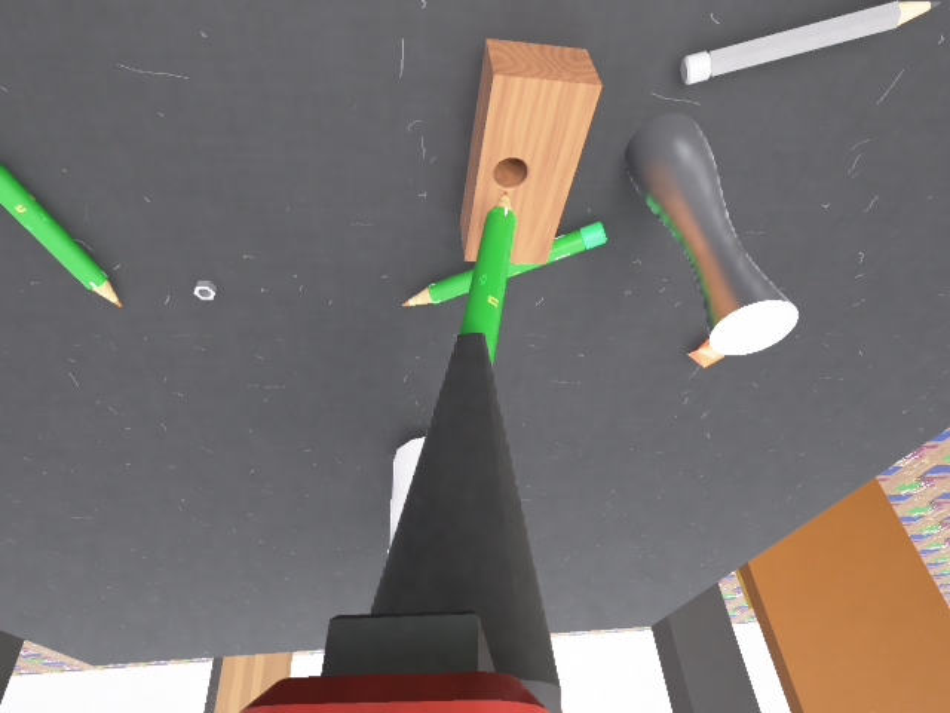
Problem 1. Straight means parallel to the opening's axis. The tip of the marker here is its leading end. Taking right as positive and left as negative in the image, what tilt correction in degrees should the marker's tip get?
-11°
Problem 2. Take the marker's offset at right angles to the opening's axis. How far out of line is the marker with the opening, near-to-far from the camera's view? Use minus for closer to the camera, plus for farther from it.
-3.0 mm
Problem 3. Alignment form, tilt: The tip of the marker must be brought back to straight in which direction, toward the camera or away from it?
The tip must be brought back 8° toward the camera.
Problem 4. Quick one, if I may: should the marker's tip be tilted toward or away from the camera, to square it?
Toward
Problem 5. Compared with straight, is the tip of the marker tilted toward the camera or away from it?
The tip is tilted 8° away from the camera.
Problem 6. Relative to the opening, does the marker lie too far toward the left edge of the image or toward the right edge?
It lies too far toward the left edge.
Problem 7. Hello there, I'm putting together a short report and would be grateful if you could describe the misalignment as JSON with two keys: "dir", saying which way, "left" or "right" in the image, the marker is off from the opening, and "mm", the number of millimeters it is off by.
{"dir": "left", "mm": 3.2}
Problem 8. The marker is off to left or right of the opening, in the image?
Left
